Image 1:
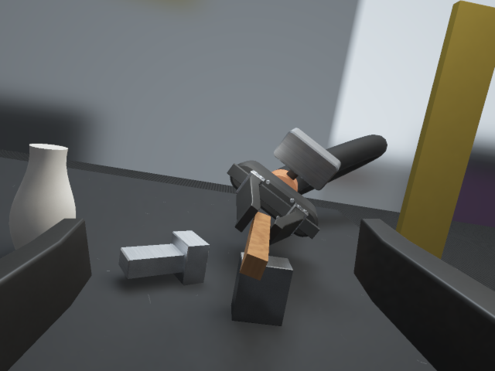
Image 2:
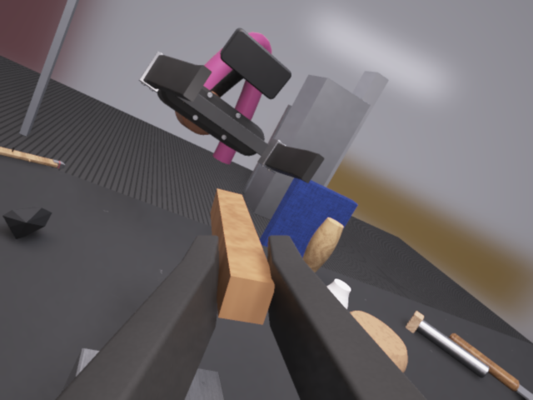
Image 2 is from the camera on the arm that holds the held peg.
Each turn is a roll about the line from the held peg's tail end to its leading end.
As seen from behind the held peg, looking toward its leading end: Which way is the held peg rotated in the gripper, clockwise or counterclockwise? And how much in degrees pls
Clockwise, 16°
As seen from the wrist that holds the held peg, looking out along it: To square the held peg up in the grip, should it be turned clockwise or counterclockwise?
Counterclockwise
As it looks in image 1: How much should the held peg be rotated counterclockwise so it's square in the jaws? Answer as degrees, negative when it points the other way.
-16
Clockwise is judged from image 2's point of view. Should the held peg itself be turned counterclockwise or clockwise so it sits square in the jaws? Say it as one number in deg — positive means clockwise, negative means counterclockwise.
-16
